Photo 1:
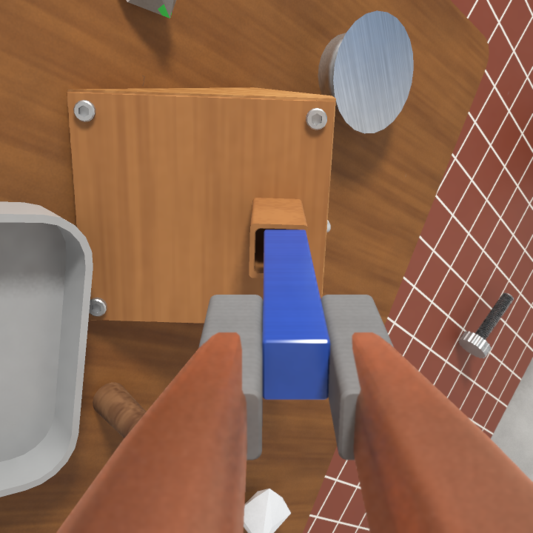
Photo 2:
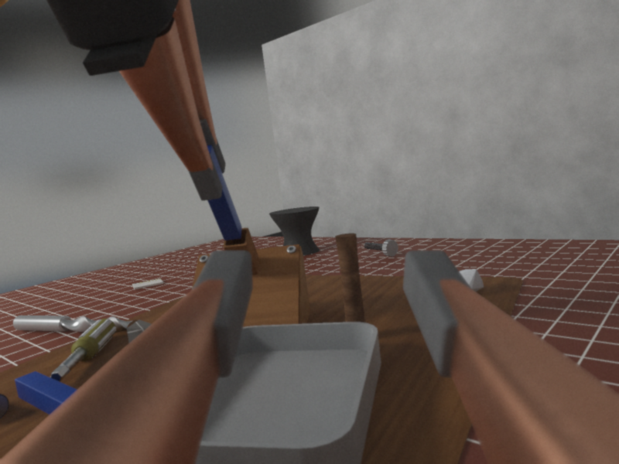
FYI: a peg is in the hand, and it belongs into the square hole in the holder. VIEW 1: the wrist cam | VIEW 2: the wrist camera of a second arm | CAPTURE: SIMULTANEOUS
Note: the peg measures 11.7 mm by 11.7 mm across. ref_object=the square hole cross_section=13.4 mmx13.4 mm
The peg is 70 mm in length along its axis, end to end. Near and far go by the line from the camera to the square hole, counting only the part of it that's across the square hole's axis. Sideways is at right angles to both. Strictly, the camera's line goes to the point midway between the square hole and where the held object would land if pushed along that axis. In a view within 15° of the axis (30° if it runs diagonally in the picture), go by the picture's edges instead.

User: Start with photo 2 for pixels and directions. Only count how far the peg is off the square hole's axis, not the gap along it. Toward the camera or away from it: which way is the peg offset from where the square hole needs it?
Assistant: Away
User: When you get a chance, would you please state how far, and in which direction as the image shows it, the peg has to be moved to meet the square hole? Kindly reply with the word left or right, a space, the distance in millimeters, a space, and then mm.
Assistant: right 0.8 mm
